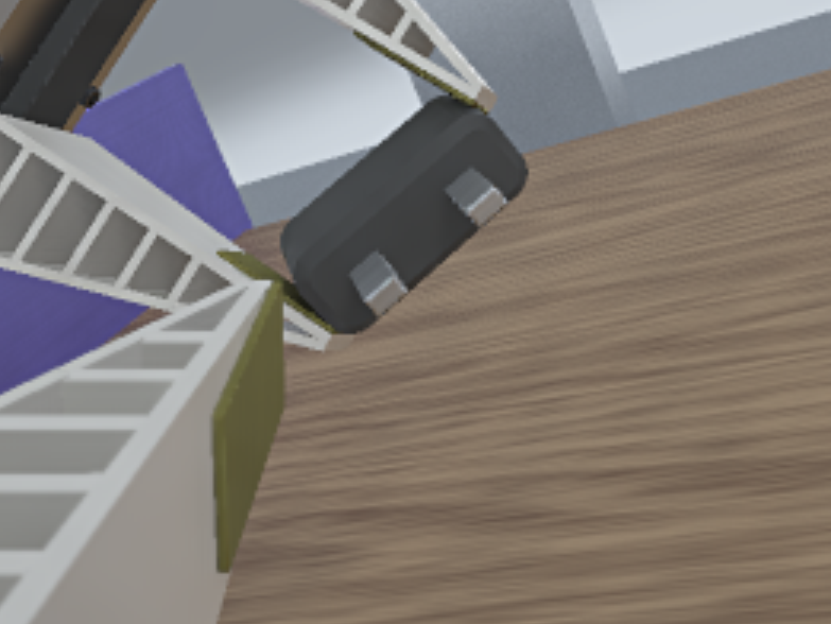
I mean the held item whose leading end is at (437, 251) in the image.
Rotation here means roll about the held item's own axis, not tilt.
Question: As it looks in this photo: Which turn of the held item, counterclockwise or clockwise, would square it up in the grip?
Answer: counterclockwise

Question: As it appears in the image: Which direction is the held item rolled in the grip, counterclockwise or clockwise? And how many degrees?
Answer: clockwise, 18°

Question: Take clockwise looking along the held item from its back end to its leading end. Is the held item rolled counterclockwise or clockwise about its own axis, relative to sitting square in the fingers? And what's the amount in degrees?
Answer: counterclockwise, 18°

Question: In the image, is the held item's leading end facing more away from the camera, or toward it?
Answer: toward

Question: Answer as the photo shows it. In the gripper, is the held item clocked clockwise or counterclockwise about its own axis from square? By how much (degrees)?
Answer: clockwise, 18°
